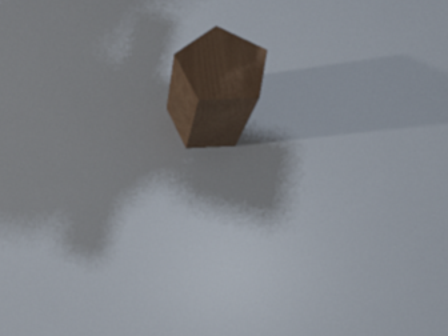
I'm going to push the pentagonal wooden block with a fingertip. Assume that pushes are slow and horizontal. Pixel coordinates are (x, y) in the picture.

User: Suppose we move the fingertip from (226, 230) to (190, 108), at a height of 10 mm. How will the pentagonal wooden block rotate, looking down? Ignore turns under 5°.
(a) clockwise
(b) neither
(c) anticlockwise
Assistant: a
